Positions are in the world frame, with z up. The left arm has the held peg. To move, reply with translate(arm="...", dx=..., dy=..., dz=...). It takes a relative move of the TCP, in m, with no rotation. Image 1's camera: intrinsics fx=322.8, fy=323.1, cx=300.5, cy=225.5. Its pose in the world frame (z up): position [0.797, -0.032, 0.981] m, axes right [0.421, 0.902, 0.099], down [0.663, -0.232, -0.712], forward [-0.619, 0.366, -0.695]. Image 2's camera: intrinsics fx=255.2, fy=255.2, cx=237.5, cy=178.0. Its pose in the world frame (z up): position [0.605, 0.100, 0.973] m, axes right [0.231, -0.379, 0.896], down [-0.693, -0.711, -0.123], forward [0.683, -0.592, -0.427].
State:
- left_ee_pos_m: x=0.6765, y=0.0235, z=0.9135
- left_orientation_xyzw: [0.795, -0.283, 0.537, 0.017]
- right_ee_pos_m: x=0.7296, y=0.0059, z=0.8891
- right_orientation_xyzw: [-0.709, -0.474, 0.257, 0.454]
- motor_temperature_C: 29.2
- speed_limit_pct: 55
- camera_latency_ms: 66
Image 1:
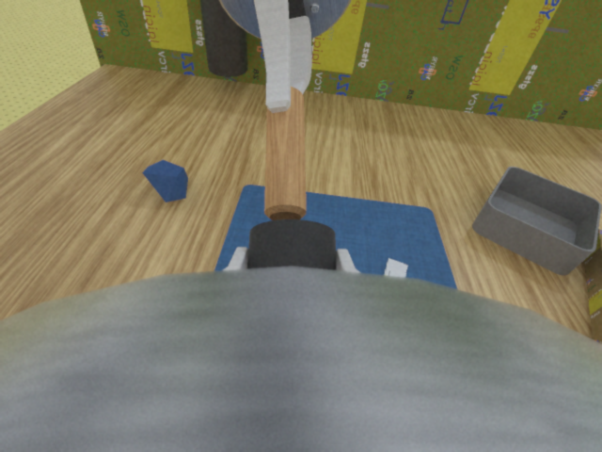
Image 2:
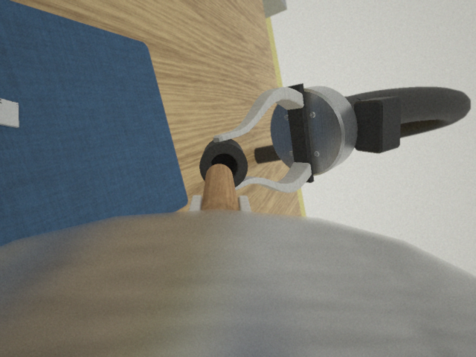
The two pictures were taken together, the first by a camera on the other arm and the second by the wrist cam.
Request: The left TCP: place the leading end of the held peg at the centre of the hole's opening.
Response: translate(arm="left", dx=0.0095, dy=-0.0011, dz=-0.0001)
